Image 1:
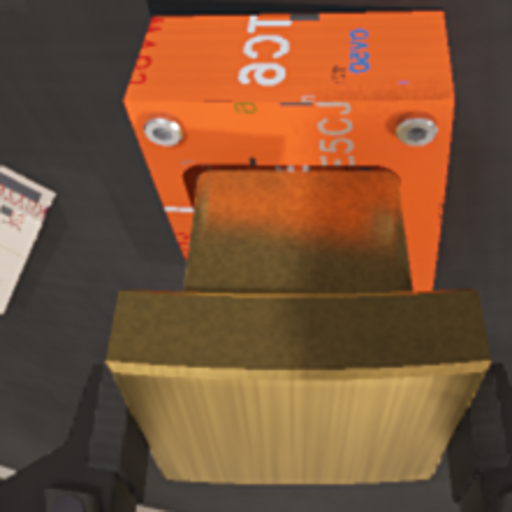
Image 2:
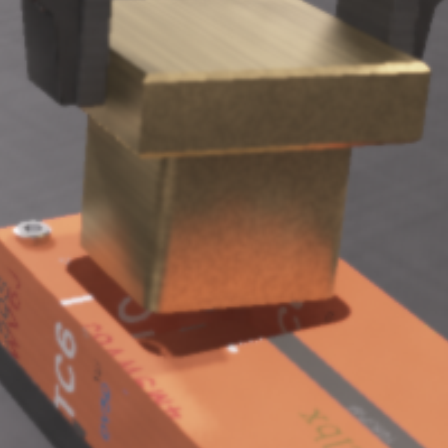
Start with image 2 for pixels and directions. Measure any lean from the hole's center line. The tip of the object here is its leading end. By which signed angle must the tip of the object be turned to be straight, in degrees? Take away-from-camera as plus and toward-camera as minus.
+6°
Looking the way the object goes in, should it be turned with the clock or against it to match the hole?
Against it
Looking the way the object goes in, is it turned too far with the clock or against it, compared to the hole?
With it
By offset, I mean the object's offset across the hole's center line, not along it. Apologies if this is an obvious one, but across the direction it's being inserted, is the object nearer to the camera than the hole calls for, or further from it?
further
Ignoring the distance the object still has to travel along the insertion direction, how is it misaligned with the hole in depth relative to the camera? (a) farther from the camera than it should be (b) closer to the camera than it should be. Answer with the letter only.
a
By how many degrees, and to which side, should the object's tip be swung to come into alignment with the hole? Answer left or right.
2 degrees, right
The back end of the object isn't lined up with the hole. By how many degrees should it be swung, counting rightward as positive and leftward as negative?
-2°
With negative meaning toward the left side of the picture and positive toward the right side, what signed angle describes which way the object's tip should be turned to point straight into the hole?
+2°
